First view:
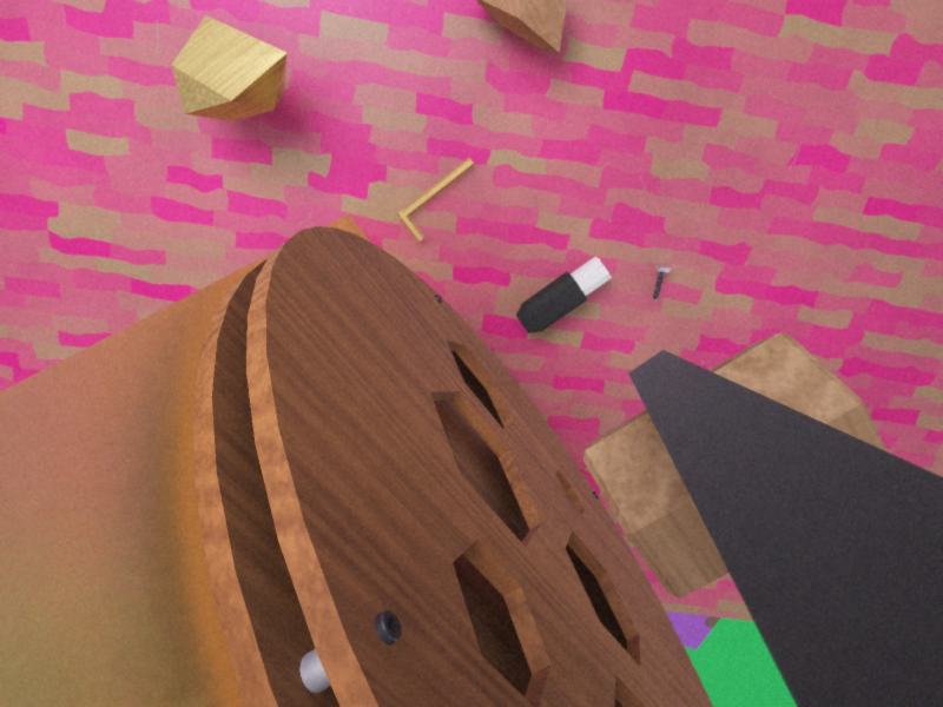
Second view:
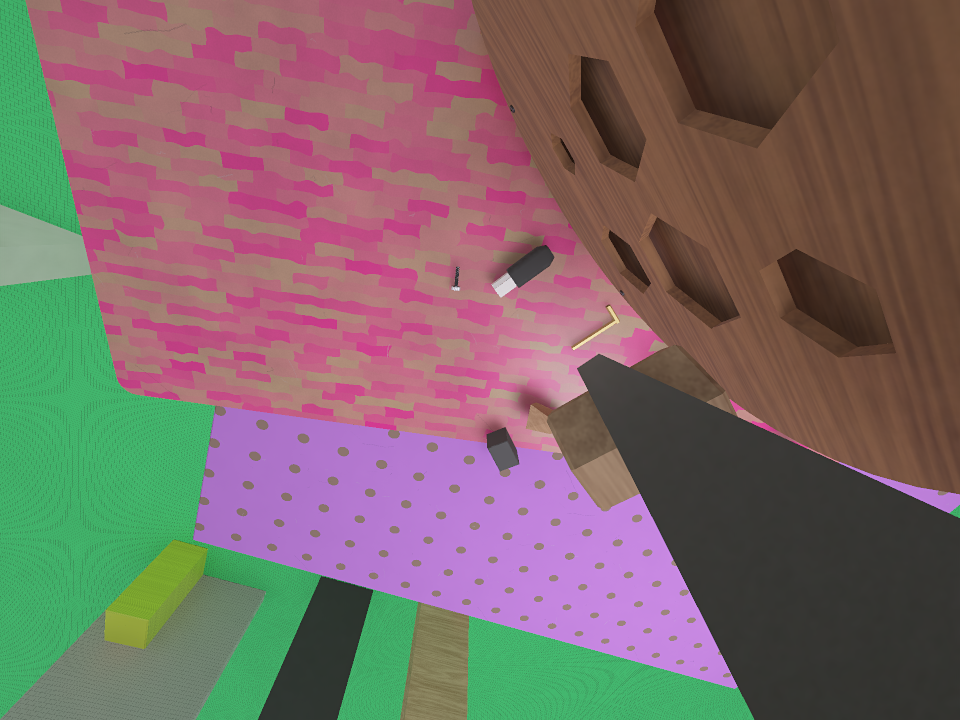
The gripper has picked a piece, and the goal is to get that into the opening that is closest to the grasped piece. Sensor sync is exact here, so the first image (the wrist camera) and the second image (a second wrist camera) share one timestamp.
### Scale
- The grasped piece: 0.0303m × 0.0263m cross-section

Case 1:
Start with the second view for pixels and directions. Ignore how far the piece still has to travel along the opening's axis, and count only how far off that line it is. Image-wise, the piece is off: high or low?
Low
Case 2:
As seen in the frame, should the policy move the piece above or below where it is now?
Above
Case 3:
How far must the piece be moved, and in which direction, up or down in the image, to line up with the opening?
3.0 mm up
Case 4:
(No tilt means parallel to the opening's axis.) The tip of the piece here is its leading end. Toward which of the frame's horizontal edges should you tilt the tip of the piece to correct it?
Toward the top edge
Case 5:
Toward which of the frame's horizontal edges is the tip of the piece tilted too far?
Toward the bottom edge
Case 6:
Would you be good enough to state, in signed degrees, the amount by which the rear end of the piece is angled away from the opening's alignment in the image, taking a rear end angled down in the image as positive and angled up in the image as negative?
-2°
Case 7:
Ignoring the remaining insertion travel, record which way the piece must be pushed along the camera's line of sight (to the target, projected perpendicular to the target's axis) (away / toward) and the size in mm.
Toward, 3.7 mm
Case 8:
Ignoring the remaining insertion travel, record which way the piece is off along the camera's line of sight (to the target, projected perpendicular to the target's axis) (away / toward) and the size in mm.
Away, 3.7 mm
